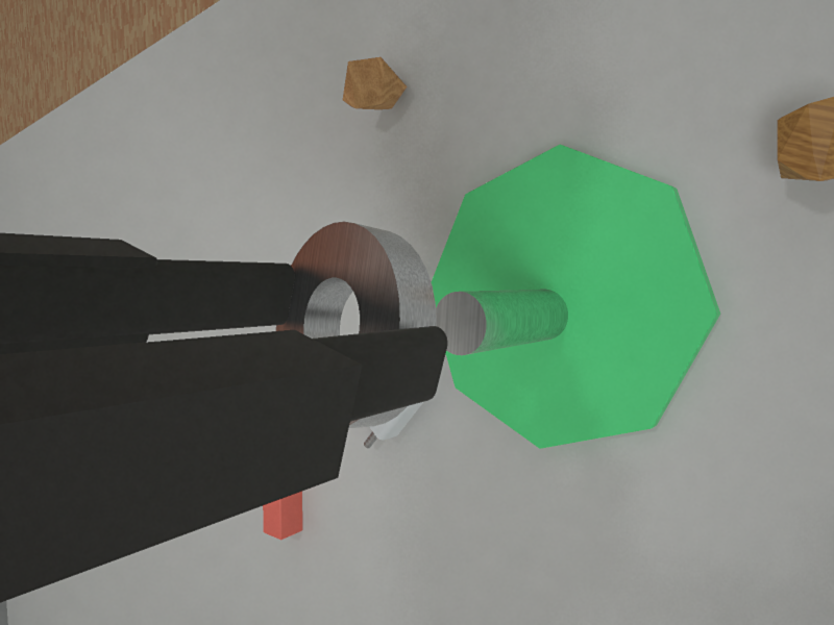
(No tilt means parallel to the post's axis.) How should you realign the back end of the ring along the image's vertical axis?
Tilt it down
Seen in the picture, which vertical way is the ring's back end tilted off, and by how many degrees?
Up, 8°
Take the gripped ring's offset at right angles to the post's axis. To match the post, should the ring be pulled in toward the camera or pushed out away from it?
Pulled in
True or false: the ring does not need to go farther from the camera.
True
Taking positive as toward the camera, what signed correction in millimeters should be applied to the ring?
+3 mm
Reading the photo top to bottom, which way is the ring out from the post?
Toward the top
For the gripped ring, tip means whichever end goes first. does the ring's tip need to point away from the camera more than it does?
yes
